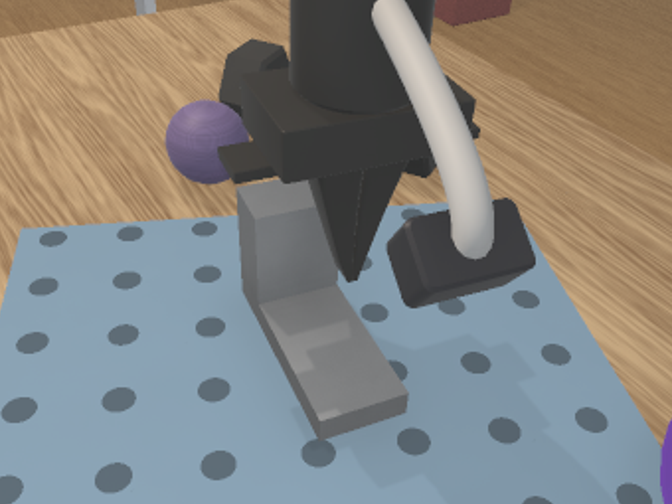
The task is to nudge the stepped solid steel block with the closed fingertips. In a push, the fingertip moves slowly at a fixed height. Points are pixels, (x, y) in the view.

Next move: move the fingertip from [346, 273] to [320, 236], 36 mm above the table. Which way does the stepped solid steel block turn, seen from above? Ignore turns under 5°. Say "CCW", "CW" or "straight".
CCW
